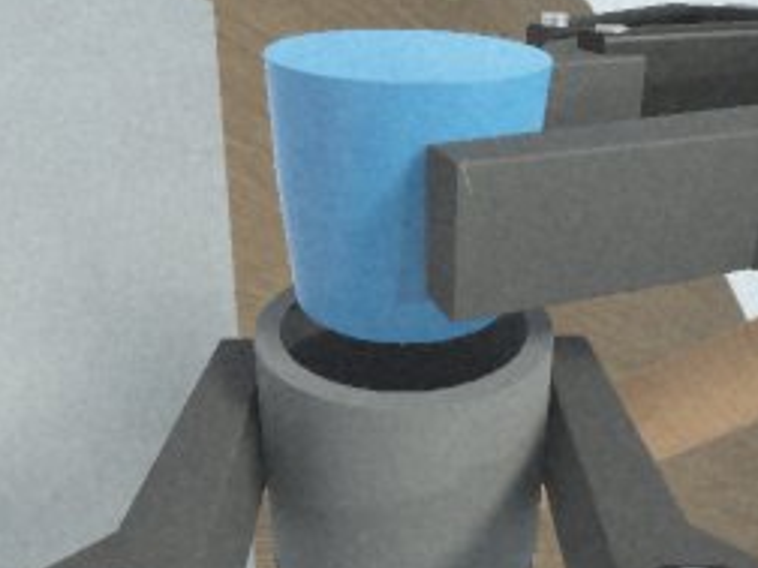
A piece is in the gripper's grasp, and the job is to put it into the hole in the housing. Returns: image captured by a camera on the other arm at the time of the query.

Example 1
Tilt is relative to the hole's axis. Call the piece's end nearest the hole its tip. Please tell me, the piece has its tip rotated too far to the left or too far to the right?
Too far to the left.
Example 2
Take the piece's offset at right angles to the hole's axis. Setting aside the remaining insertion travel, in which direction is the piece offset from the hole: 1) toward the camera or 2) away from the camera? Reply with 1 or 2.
2
